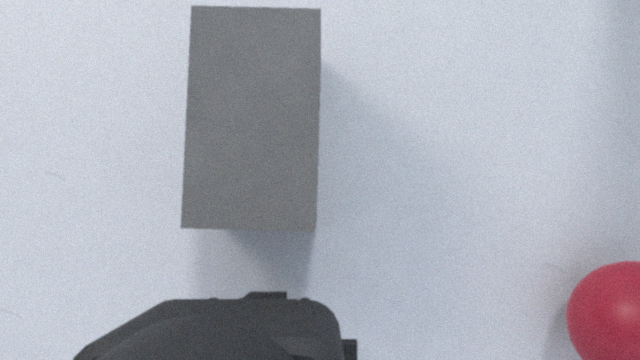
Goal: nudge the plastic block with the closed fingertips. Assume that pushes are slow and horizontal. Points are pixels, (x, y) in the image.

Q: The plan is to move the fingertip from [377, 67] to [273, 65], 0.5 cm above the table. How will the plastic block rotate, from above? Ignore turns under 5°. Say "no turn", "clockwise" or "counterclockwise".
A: counterclockwise
